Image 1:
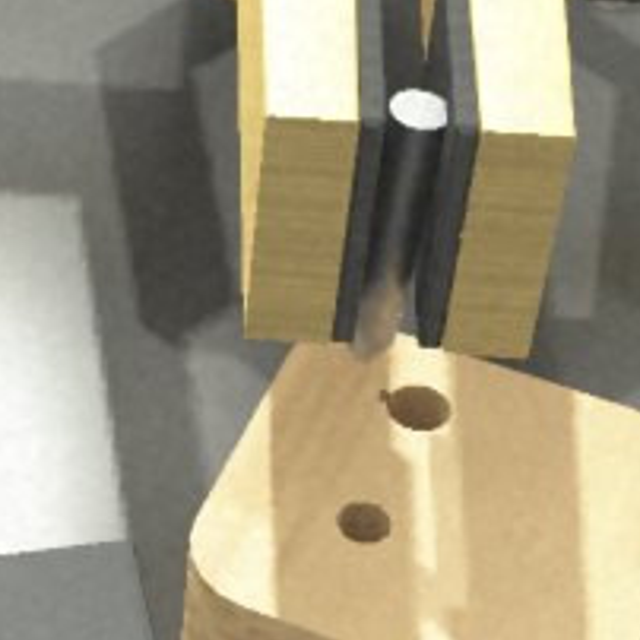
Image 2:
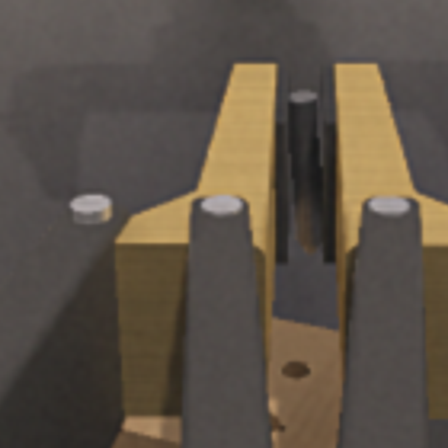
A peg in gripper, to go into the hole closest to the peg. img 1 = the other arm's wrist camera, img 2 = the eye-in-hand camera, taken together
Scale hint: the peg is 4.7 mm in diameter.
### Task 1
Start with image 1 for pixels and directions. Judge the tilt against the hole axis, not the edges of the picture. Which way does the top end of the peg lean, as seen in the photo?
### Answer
Right
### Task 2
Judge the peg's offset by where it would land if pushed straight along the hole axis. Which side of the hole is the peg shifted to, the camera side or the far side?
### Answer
The camera side, 0.9 mm.
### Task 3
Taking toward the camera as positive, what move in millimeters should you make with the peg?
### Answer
-0.9 mm
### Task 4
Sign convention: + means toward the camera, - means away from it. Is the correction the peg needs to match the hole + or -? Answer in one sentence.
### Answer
The correction is -.
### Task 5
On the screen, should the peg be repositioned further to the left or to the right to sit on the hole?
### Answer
It should be repositioned further to the right.
